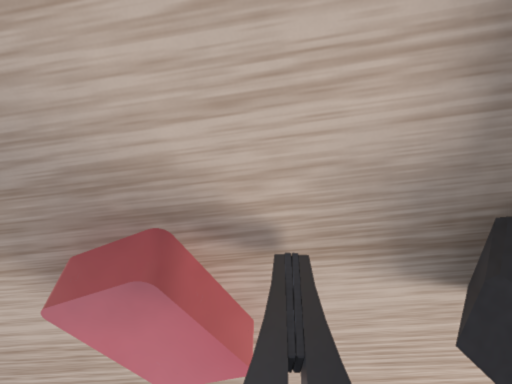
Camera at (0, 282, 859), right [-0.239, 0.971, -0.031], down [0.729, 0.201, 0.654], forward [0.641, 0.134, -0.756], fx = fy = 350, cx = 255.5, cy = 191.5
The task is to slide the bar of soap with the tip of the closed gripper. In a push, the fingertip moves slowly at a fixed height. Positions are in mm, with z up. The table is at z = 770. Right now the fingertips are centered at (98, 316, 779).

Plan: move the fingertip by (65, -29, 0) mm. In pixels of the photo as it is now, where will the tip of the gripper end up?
(190, 334)

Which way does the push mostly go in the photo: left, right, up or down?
left

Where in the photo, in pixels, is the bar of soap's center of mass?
(163, 319)

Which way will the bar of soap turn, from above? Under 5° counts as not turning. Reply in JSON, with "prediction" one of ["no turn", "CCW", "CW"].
{"prediction": "CW"}
